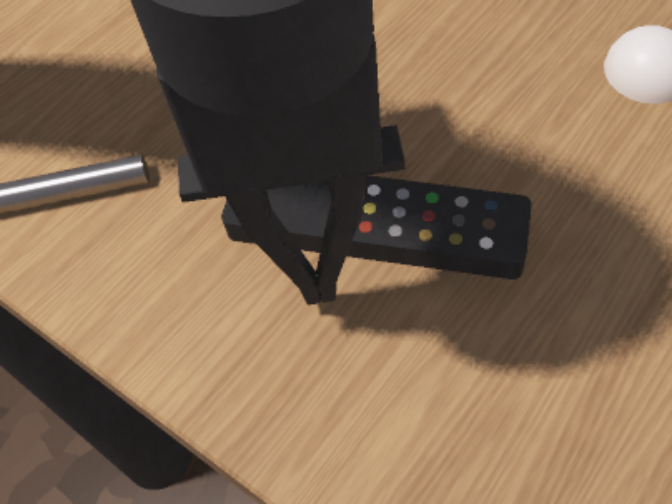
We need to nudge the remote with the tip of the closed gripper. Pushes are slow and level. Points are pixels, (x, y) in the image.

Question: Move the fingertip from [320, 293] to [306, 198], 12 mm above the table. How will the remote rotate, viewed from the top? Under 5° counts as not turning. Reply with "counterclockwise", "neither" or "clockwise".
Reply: clockwise
